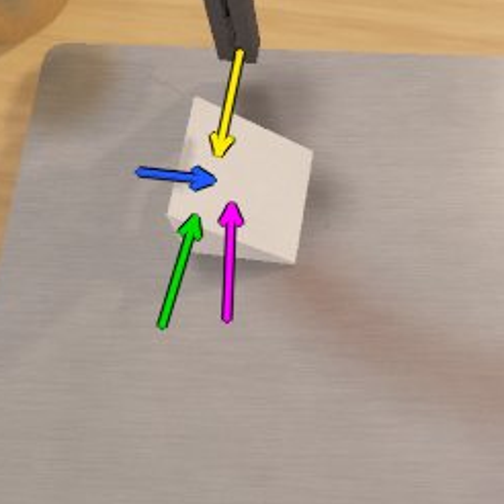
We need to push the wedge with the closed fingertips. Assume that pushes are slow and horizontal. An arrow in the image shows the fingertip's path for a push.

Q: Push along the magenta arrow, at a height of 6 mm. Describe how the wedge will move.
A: It slides along with almost no turn.
